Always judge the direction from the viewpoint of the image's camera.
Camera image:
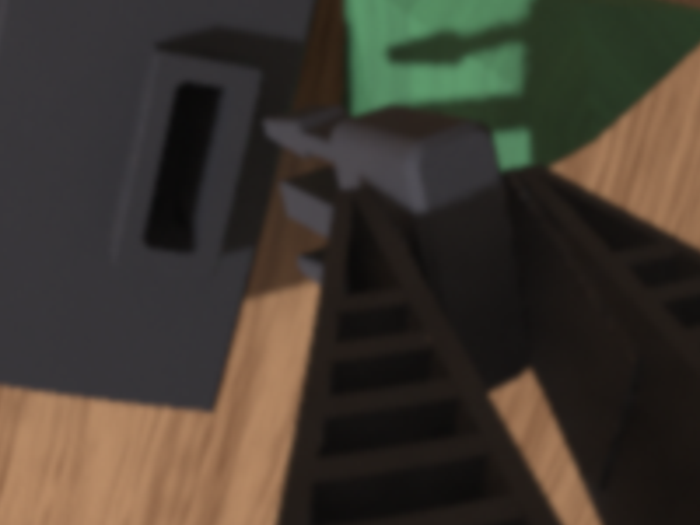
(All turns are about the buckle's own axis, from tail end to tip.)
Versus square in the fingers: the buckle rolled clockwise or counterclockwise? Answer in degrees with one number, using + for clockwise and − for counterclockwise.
-11
